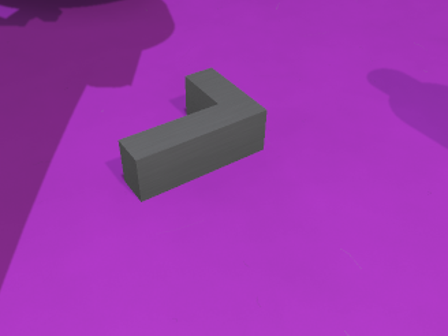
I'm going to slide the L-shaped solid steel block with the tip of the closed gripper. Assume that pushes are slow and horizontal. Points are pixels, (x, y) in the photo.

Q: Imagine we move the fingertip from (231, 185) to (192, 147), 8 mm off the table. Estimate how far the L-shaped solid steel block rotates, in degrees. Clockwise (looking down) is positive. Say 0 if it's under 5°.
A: 12
